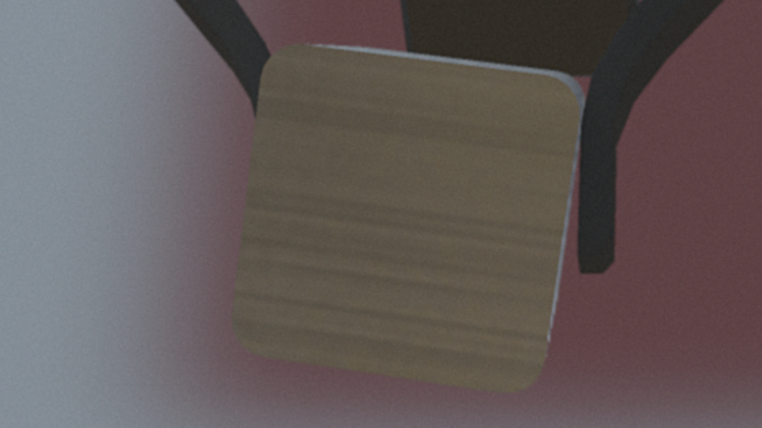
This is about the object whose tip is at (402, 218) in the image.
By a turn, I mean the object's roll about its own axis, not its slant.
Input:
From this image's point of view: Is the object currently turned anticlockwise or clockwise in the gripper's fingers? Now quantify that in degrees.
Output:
Clockwise, 9°
